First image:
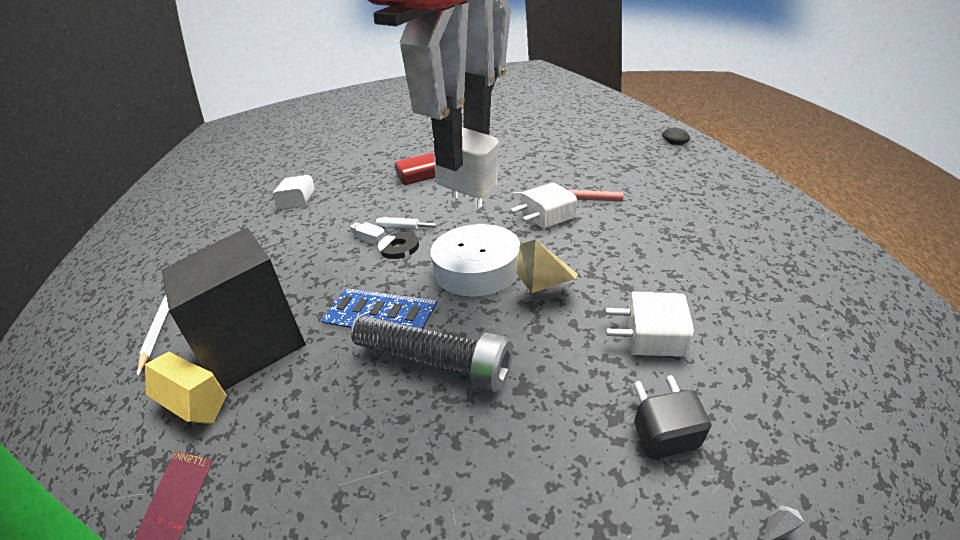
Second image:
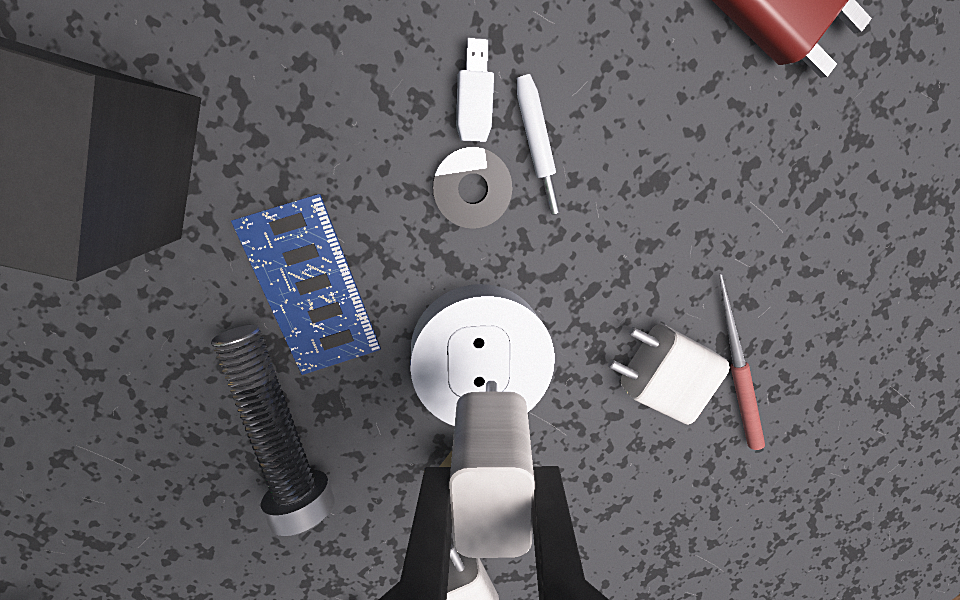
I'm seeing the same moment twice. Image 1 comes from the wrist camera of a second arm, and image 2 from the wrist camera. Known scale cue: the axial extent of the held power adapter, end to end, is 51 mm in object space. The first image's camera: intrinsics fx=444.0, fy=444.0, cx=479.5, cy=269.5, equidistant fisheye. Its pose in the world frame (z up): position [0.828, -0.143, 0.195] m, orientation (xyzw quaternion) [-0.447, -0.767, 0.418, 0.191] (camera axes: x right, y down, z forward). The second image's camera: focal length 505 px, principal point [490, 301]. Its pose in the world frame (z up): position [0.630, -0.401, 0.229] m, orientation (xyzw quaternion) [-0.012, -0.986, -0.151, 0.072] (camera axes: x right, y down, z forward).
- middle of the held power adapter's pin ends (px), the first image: [466, 201]
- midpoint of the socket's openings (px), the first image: [471, 247]
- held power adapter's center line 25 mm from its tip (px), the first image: [466, 172]
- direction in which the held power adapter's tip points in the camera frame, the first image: [-0.01, 0.67, 0.74]
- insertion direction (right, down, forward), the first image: [0.08, 0.81, 0.58]
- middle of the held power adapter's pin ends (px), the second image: [491, 404]
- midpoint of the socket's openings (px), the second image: [479, 362]
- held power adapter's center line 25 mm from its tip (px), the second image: [491, 452]
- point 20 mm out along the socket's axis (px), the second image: [485, 382]
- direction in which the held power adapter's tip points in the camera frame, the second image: [0.00, -0.47, 0.88]
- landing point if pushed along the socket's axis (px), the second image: [479, 362]
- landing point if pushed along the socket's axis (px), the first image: [471, 247]
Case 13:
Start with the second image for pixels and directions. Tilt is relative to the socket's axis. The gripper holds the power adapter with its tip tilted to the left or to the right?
The tip is tilted to the right.
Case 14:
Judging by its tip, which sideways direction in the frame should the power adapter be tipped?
Left
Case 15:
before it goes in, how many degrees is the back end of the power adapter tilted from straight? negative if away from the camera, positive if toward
-9°
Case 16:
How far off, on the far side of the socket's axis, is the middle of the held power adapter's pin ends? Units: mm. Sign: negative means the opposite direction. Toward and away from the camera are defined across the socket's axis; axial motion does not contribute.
0.1
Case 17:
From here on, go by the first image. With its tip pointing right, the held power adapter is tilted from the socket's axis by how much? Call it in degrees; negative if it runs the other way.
-4
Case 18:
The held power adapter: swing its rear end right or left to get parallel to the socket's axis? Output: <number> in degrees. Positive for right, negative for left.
-4
